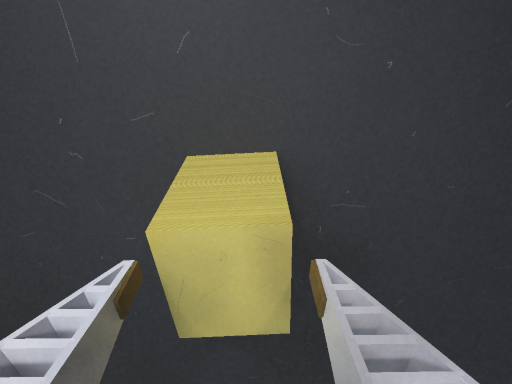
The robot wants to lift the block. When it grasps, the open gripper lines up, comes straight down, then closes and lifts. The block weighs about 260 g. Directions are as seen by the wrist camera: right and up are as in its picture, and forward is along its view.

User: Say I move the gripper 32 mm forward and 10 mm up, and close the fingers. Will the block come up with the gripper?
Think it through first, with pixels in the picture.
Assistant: Open fingertips: [167, 230] and [296, 229]
Their height above the table: 49 mm
Way in: clear.
The fingers overlap it by 27 mm from their tips.
Width at the pads: 56 mm
Once gripped, the pads press on it head-on.
Weight: about 260 g
Center of mass: [232, 235], 12 mm horizontally from the middle of where it's gripped
The pads can hold that.
Answer: Yes.

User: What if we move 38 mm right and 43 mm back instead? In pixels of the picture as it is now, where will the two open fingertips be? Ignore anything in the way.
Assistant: [224, 324] and [511, 321]

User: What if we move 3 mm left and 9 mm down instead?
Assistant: [132, 291] and [301, 290]

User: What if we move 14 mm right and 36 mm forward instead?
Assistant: [197, 249] and [322, 248]
